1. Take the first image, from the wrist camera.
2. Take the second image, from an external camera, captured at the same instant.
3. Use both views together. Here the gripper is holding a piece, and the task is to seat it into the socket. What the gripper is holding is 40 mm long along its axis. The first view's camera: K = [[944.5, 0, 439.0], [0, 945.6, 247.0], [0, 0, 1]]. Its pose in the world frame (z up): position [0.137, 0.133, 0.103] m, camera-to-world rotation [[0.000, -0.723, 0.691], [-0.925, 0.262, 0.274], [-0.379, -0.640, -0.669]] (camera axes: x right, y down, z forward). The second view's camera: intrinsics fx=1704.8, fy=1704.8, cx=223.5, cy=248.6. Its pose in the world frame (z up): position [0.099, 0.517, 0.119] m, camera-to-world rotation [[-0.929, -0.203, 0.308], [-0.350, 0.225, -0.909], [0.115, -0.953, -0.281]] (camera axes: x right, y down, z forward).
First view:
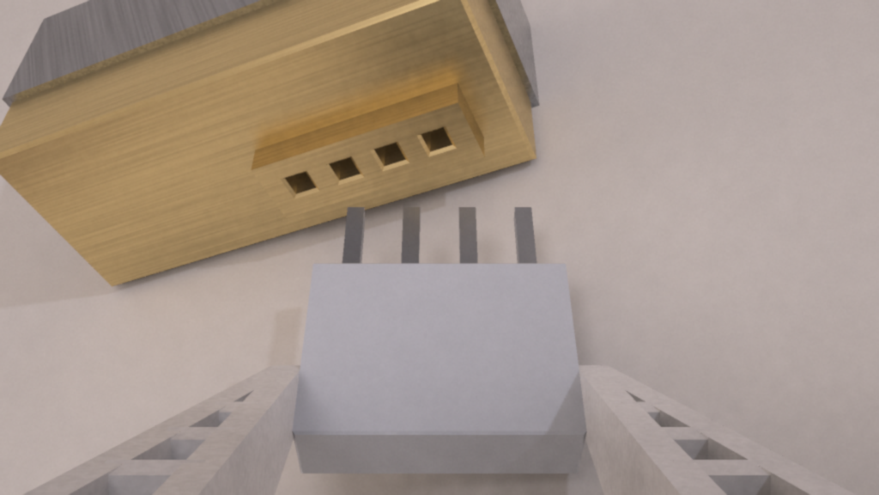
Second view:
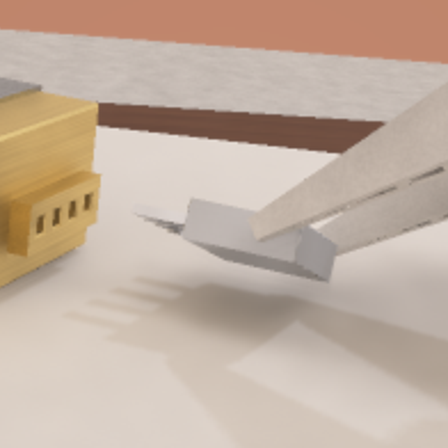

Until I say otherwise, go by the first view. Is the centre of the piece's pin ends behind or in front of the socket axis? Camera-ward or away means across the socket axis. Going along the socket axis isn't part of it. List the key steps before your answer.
The first view: tip at [439, 213], socket at [367, 163]
The second view: tip at [151, 217], socket at [65, 214]
Let g be the gap along the axis, d the offset away from the first view's camera, and s the offset to the right in the first view
s ≈ 11.2 mm
In the first view it looks 6.2 mm out along the axis: 0.66 g + 0.75 d - 0.04 s = 6.2
In the second view it looks 19.2 mm out along the axis: 0.92 g - 0.06 d + 0.39 s = 19.2
Solving: g = 15.8 mm, d = -5.0 mm
=> In front
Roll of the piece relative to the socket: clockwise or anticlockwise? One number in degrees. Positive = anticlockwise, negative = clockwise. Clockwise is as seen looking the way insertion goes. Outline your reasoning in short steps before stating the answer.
Across its tip, its midline runs from [348, 213] to [530, 213]
Matched to the socket, that would run from [357, 237] to [526, 187]
So it's rolled about 22° clockwise
=> -22
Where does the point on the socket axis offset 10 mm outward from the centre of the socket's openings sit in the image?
[363, 207]
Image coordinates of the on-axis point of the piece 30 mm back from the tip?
[439, 384]
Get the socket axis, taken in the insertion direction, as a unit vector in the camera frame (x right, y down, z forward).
[0.00, -0.72, 0.69]
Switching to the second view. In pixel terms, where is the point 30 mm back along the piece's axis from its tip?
[275, 244]
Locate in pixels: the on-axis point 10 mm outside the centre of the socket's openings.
[106, 223]
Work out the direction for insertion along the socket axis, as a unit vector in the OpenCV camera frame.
[-0.93, -0.20, 0.31]
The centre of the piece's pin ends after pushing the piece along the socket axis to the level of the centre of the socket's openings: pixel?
[88, 204]
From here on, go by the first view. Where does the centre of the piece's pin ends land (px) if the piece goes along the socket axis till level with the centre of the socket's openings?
[439, 142]
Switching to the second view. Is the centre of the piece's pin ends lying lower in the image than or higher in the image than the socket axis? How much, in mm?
Higher, 3.3 mm
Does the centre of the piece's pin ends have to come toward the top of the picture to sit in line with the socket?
No
